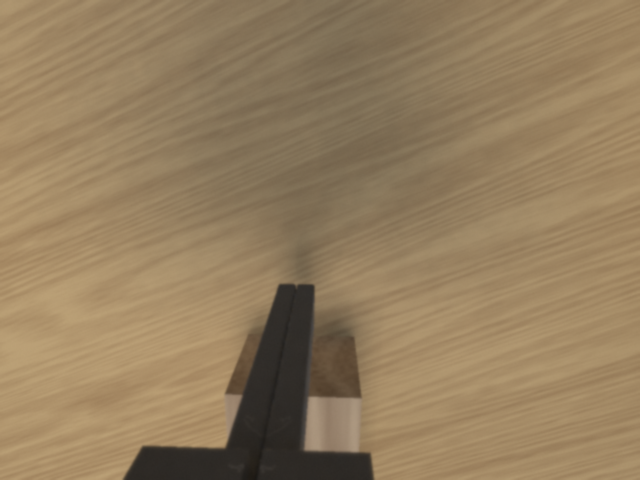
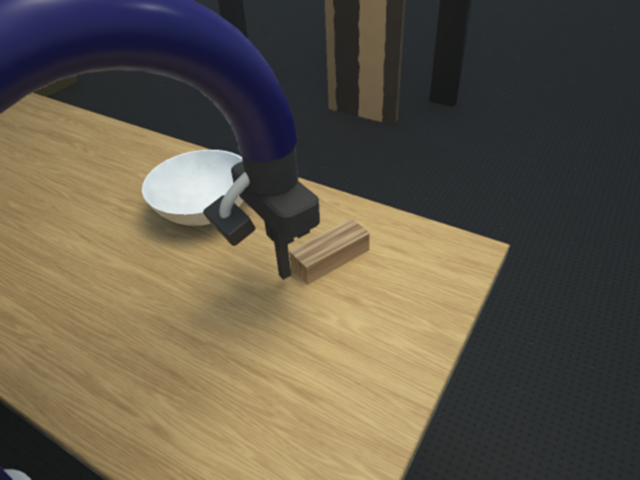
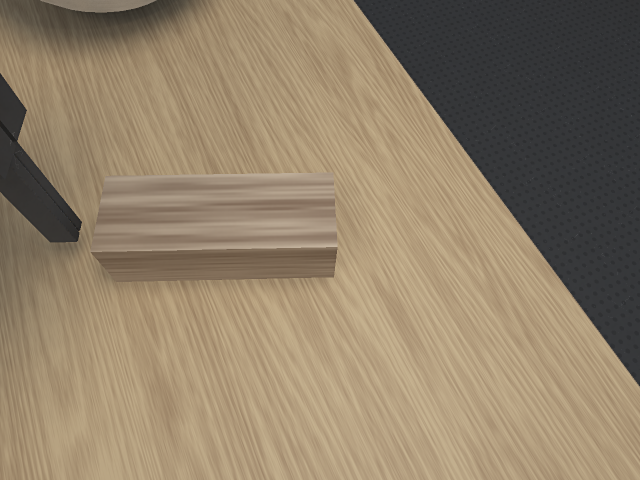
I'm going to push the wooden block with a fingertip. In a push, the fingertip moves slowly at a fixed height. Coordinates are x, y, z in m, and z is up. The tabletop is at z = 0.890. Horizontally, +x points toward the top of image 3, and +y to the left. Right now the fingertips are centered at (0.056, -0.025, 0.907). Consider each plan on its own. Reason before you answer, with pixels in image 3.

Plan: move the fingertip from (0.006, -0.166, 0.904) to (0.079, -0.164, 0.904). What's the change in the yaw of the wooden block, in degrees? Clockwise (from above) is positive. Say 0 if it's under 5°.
Center of mass: (223, 228)
Path: (335, 328) to (329, 201)
Looking along the push, its line passes 0.057 m right of the center of mass.
Pushing on the right turns it counterclockwise.
Answer: -31

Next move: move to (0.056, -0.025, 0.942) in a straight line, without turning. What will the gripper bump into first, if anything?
Path of the gripper's tip: (66, 232) to (34, 196)
Height above the table: 0.017 m to 0.052 m
Nothing is in the way.
Answer: Nothing

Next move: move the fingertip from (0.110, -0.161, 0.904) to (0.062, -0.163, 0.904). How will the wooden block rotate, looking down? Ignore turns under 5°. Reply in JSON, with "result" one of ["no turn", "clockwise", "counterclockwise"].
Center of mass: (223, 228)
Path: (323, 156) to (327, 228)
Looking along the push, its line passes 0.055 m left of the center of mass.
Pushing on the left turns it clockwise.
Answer: {"result": "clockwise"}

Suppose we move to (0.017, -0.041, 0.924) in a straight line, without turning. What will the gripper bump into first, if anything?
Path of the gripper's tip: (66, 232) to (64, 290)
Height above the table: 0.017 m to 0.034 m
Nothing is in the way.
Answer: Nothing

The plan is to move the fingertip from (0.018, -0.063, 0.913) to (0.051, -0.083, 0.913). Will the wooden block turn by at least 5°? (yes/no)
Center of mass: (223, 228)
Path: (122, 297) to (173, 237)
Looking along the push, its line passes 0.016 m left of the center of mass.
Pushing on the left turns it clockwise.
Answer: yes
